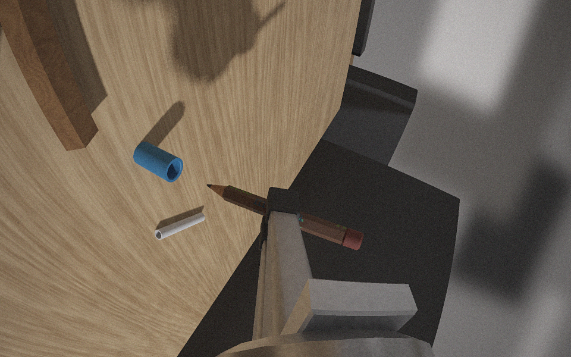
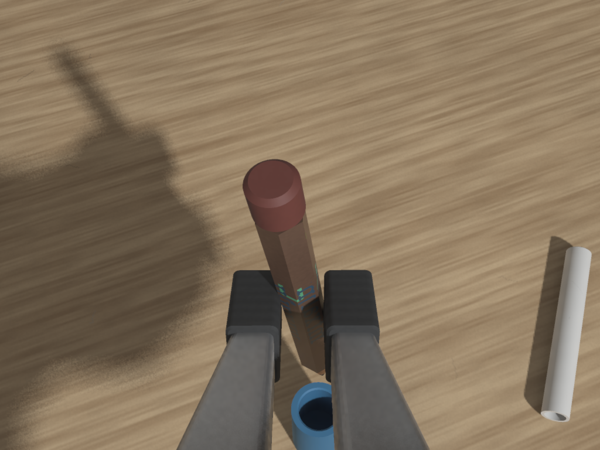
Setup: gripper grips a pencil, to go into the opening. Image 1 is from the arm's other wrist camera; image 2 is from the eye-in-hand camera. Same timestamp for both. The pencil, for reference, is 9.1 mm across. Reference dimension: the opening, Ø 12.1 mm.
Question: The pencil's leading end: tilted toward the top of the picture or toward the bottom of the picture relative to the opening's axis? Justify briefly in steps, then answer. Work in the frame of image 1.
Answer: Leading end at (207, 184)
50 mm back along its center line: (283, 214)
If it were straight, that would be at (281, 222)
The difference has a component of 7.7 px toward the top of the picture
At about 1.89 px/mm, that's 7.7 / 1.89 = 4.1 mm
Its rear end leans asin(4.1 / 50) = 5° that way, so its leading end points toward the bottom of the picture
Answer: down
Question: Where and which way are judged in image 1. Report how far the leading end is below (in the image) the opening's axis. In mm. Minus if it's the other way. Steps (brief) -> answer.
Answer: Leading end at (207, 184), opening at (174, 170)
Gap along the axis ≈ 24.6 mm
Pushed straight in, it lands at (177, 169)
Its miss has a component of 2.1 px toward the top of the picture
Scale that way ≈ 1.59 px/mm
Offset = 2.1 / 1.59 = 1.3 mm
Answer: -1.3
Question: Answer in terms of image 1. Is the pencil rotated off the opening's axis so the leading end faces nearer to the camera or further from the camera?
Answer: further
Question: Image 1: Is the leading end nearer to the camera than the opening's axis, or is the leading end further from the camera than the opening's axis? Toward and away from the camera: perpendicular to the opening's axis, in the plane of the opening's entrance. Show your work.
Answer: Image 1: leading end at (207, 184), opening at (174, 170)
Image 2: leading end at (322, 374), opening at (318, 409)
Let g be the gap along the axis, d the offset away from image 1's camera, and s the offset downward in image 1
s ≈ -1.3 mm
In image 1 it looks 21.2 mm out along the axis: 0.81 g + 0.59 d = 21.2
In image 2 it looks 0.3 mm across the axis (right is positive): 0.6 d + 0.8 s = 0.3
Solving: g = 24.5 mm, d = 2.2 mm
Answer: further
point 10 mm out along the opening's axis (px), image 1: (186, 176)
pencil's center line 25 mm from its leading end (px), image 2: (313, 340)
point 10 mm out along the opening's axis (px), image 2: (319, 399)
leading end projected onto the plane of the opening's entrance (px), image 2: (320, 400)
